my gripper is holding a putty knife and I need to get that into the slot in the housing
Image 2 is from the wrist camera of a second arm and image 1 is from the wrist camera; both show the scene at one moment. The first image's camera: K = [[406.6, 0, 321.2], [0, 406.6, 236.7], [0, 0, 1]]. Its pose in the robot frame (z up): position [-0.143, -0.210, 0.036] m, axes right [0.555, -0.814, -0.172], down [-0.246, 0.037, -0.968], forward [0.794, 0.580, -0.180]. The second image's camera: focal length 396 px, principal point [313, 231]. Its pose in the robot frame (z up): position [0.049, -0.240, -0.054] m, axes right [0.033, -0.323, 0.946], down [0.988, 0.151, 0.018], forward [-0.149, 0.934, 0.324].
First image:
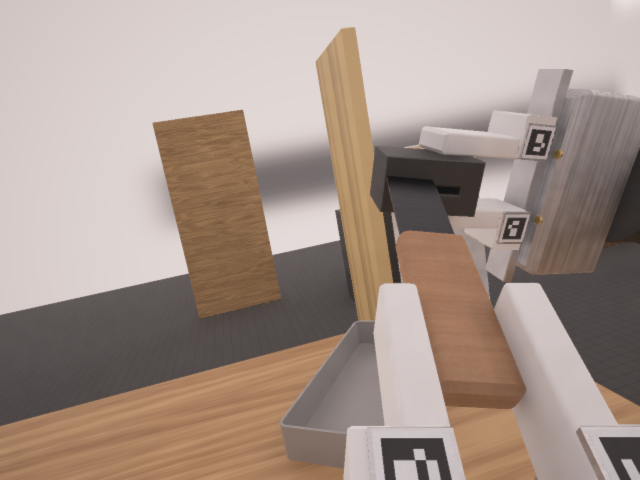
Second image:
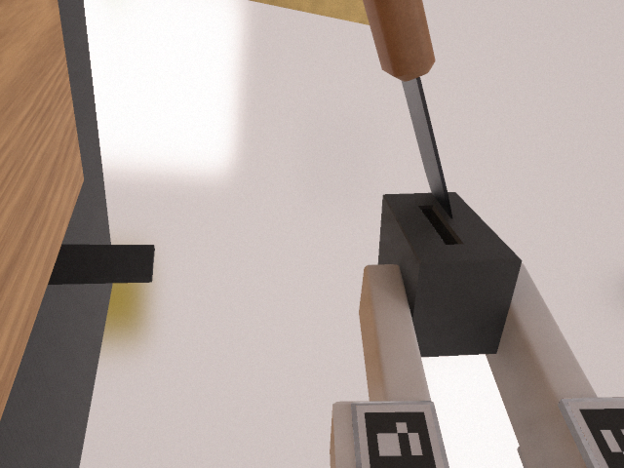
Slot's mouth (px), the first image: [434, 190]
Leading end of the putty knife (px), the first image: [409, 178]
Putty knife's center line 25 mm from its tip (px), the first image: [420, 213]
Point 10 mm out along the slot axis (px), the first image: [441, 196]
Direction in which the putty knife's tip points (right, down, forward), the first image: [0.00, -0.65, 0.76]
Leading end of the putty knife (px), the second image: [441, 204]
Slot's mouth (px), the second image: [438, 223]
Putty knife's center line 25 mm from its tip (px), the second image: [422, 129]
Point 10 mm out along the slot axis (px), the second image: [443, 190]
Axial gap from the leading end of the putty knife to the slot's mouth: 0.3 mm
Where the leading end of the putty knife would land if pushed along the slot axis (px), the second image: [441, 205]
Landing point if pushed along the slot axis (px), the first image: [409, 178]
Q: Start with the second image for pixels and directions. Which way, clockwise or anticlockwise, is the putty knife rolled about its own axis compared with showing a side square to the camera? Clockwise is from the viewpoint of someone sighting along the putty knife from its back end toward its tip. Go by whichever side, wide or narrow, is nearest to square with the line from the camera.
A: Anticlockwise
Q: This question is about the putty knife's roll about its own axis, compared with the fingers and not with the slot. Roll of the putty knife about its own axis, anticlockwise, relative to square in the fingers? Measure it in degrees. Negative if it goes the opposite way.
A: -7
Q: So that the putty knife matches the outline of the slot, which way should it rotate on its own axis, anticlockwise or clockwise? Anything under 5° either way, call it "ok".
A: ok
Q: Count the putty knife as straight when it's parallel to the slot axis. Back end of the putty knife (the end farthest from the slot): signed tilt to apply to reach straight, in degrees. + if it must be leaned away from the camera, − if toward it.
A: 7°
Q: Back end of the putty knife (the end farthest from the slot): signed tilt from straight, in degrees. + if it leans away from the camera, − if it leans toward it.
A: -7°
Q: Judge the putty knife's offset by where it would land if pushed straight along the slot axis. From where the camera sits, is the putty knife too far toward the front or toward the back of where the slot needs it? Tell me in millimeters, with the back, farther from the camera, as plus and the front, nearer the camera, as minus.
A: +12.7 mm
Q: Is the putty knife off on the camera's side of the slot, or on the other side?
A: the other side
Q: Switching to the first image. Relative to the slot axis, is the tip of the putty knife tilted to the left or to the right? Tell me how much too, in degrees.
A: Right, 2°
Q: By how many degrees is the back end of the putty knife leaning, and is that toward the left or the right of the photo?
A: 2°, toward the left.
